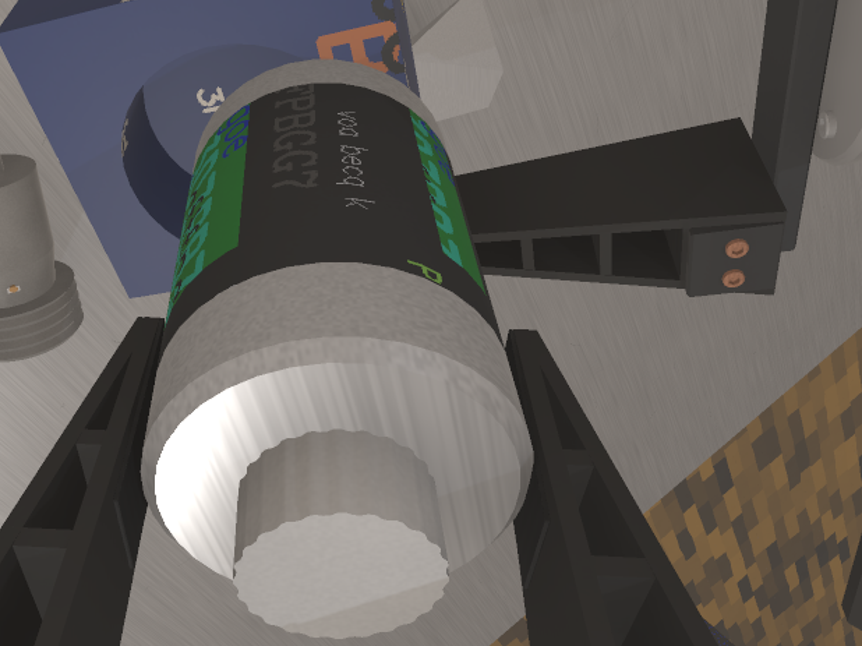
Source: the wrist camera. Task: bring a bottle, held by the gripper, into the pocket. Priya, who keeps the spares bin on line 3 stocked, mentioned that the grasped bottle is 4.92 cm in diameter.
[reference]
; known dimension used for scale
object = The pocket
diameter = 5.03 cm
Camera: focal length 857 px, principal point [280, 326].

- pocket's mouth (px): [245, 163]
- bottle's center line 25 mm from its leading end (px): [323, 249]
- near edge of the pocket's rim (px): [255, 45]
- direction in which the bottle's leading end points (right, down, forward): [0.01, -0.64, 0.77]
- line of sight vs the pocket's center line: 33.4°
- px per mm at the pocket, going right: 5.0
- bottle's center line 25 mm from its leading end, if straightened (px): [315, 257]
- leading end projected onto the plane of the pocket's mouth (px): [321, 164]
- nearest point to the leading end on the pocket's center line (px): [243, 175]
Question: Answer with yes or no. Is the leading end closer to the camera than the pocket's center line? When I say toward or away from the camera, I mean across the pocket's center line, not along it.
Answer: yes
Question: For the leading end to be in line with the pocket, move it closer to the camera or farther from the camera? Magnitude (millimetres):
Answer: 1.9 mm farther
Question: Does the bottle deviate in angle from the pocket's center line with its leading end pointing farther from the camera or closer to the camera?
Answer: farther
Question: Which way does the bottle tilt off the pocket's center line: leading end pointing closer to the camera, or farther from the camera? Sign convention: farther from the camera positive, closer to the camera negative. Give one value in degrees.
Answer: 4.3
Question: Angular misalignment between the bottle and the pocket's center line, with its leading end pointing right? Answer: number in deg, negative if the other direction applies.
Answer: -2.9
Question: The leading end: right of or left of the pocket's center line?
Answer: right
